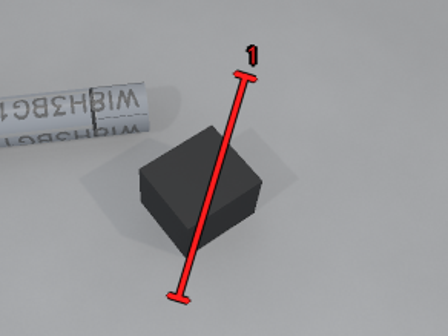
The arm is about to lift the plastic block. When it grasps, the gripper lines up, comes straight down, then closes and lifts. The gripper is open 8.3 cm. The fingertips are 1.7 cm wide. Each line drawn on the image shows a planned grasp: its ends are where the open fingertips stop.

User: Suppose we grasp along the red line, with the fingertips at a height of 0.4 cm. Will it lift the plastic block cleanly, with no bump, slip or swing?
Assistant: Yes.
